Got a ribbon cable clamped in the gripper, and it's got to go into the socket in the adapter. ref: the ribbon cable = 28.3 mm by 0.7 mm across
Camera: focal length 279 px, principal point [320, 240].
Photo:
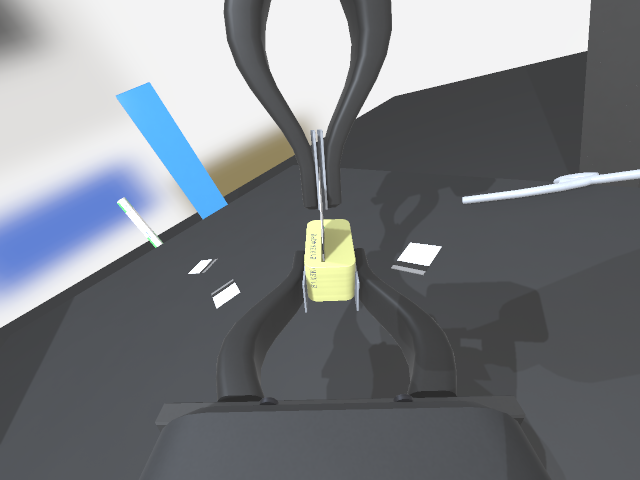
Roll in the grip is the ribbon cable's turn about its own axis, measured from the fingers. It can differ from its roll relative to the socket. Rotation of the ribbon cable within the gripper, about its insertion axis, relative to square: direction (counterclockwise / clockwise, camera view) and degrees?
clockwise, 6°
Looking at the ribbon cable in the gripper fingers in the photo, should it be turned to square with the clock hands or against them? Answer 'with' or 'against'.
against
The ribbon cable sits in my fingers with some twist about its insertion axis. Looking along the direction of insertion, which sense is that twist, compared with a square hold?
Clockwise
